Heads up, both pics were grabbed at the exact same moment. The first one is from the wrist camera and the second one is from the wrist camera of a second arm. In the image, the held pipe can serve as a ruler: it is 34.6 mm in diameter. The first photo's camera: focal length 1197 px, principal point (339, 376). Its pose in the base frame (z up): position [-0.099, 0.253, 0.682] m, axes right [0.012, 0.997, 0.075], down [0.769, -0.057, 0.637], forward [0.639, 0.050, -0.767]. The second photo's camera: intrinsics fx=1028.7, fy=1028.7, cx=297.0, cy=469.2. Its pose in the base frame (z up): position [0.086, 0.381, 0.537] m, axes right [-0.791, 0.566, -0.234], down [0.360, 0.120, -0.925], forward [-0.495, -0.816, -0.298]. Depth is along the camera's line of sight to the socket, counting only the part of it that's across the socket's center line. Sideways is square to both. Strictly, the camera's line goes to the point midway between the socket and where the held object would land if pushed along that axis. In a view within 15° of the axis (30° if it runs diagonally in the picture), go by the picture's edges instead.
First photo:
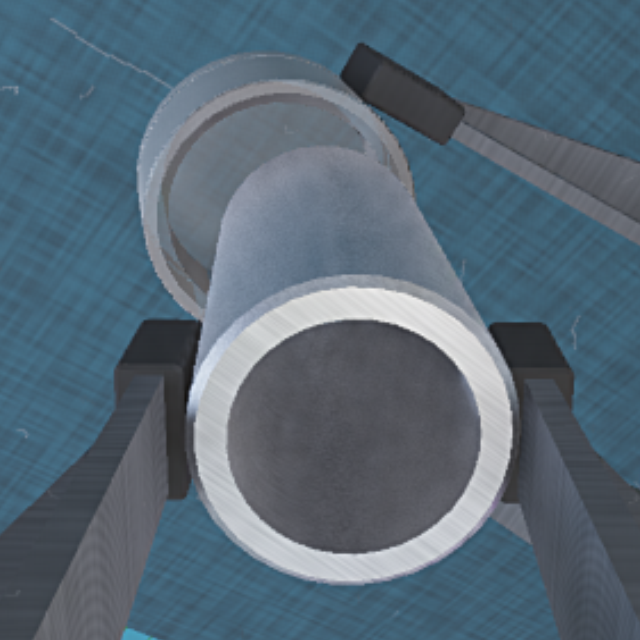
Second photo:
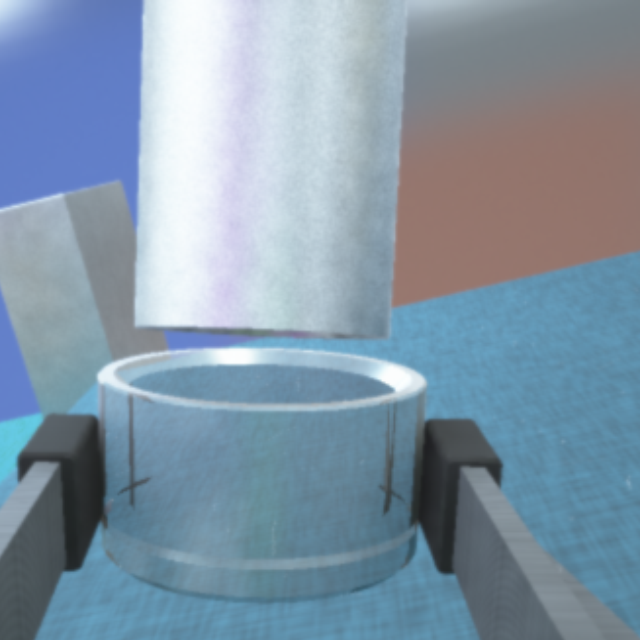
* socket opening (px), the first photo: (282, 217)
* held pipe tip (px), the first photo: (322, 249)
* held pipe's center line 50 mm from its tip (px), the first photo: (337, 339)
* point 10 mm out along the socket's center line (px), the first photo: (291, 236)
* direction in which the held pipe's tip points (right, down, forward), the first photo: [-0.05, -0.34, 0.94]
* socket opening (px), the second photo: (263, 373)
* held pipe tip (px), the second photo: (262, 333)
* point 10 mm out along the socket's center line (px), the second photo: (264, 303)
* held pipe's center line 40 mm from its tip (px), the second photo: (274, 29)
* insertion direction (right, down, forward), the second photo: [-0.03, 0.96, 0.27]
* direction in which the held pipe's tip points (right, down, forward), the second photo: [-0.04, 0.99, 0.10]
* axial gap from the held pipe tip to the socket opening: 7 mm
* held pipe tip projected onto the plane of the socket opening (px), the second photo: (261, 382)
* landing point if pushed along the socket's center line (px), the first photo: (315, 236)

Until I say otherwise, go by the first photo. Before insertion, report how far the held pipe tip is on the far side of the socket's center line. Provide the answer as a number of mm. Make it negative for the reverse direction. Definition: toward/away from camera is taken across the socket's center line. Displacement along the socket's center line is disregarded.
+6

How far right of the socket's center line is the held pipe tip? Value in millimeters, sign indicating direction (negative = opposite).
+4

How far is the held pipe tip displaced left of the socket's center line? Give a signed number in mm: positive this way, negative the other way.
-4

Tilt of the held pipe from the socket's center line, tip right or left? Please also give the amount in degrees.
right, 4.6°

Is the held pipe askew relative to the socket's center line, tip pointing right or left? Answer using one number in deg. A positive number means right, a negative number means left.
+4.6

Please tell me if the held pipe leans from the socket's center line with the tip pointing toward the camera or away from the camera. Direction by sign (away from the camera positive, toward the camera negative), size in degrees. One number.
+8.9

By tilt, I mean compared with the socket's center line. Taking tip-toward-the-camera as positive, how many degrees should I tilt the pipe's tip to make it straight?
8.9 degrees
